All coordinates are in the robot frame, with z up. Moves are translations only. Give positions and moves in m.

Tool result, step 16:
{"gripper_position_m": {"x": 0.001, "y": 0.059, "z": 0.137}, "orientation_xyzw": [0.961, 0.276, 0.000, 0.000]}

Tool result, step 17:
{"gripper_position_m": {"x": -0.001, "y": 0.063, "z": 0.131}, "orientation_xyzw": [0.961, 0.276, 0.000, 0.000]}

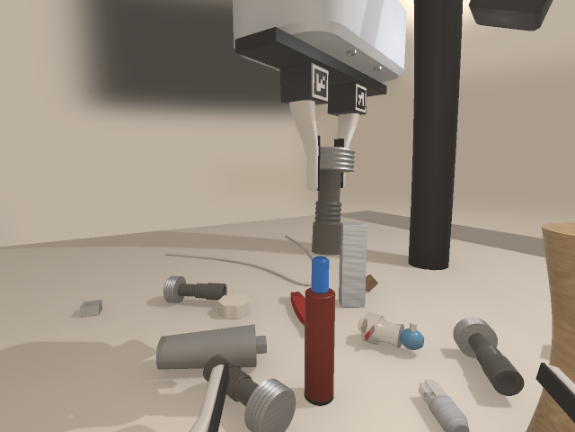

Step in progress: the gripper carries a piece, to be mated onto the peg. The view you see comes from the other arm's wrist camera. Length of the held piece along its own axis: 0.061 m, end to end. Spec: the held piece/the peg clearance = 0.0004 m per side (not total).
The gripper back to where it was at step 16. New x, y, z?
{"x": 0.001, "y": 0.059, "z": 0.137}
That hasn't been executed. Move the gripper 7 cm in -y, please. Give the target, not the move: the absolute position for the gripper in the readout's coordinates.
{"x": -0.001, "y": -0.007, "z": 0.131}
